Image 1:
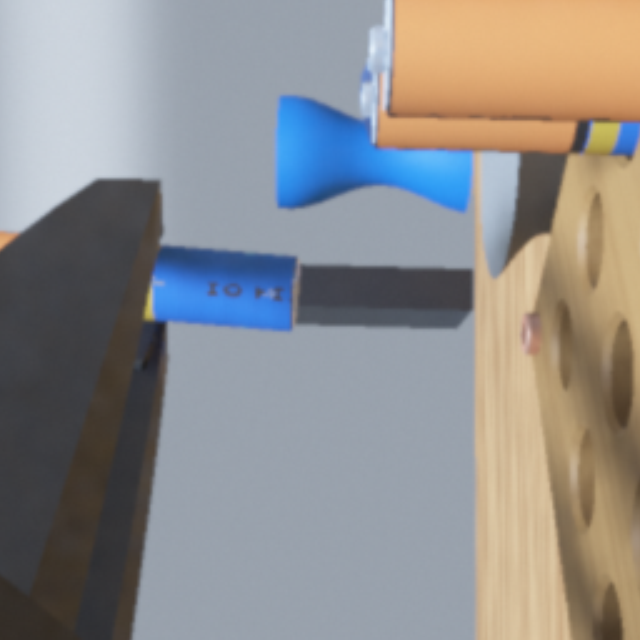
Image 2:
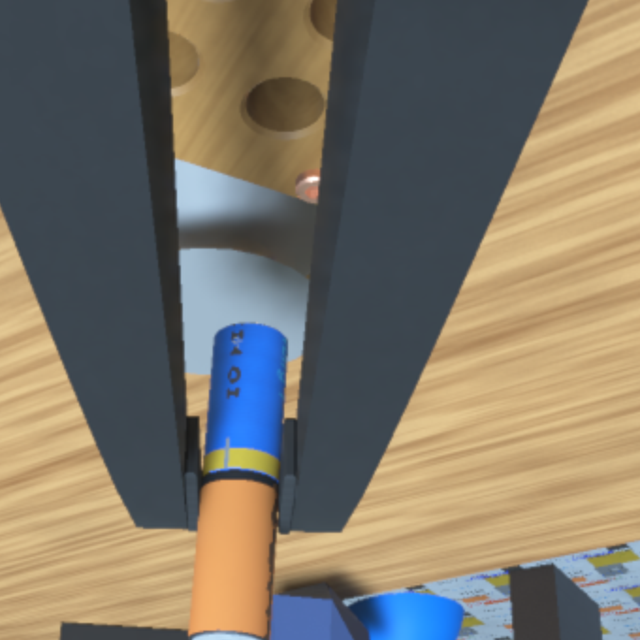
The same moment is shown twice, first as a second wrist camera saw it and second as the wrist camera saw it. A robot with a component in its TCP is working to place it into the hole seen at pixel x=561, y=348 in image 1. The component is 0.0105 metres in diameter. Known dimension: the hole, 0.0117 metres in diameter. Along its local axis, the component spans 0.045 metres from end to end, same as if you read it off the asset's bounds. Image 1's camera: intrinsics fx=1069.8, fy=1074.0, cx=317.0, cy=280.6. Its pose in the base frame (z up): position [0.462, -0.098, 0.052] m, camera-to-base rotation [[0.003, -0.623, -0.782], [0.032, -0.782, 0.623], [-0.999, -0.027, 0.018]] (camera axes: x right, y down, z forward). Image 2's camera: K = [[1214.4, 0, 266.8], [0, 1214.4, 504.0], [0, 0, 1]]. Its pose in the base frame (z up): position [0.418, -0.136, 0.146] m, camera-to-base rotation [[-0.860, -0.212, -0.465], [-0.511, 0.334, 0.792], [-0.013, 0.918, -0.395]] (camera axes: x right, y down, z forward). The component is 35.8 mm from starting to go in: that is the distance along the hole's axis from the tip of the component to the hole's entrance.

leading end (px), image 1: (296, 294)
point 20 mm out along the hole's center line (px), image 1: (411, 344)
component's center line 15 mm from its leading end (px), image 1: (188, 285)
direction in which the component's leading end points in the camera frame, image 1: [1.00, 0.08, -0.04]
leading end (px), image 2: (251, 339)
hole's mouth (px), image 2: (285, 109)
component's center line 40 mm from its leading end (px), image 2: (231, 613)
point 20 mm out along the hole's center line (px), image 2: (284, 221)
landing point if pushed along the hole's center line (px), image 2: (255, 136)
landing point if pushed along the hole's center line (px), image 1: (556, 301)
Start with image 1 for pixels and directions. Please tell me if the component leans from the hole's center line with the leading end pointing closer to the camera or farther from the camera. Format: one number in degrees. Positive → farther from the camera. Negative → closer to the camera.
-1.0
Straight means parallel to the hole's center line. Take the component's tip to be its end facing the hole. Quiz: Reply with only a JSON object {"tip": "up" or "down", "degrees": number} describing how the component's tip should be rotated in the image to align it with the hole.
{"tip": "up", "degrees": 3.3}
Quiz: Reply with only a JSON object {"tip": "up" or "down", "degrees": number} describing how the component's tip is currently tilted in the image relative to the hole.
{"tip": "down", "degrees": 3.3}
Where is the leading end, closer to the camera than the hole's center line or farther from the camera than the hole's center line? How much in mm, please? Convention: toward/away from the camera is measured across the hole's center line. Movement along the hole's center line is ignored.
farther, 3.7 mm
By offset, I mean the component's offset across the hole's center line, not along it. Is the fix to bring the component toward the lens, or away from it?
Toward the lens, 3.7 mm.
